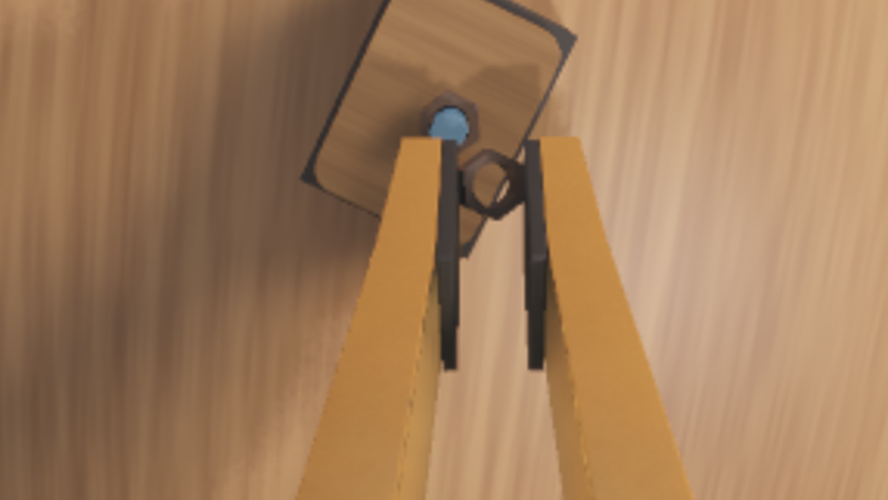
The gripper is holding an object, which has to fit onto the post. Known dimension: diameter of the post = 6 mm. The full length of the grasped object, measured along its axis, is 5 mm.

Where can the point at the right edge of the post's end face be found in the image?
(466, 131)

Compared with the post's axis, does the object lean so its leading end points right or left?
left

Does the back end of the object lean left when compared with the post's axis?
no

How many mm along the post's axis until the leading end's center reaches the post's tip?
Can't tell exactly when looking along the axis: about 0 to 12 mm. A look from the side would help.

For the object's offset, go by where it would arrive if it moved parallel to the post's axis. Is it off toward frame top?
No

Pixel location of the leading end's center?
(486, 183)

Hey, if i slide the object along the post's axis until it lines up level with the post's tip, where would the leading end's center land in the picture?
(485, 175)

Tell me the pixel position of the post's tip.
(448, 131)

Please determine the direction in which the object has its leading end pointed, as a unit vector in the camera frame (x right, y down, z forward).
[-0.29, 0.00, 0.96]

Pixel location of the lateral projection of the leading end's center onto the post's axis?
(447, 137)
